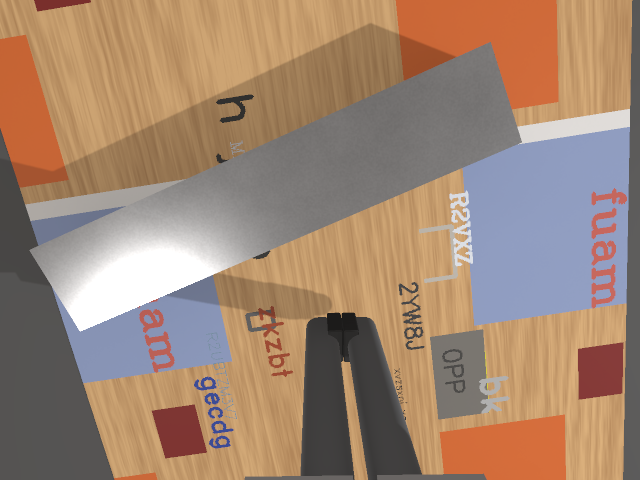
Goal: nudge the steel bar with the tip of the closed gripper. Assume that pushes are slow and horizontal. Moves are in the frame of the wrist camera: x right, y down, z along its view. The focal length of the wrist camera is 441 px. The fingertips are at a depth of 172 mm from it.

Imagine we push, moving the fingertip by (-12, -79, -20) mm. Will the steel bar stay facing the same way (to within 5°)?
No.

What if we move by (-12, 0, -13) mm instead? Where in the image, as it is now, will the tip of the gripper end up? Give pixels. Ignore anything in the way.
(309, 334)
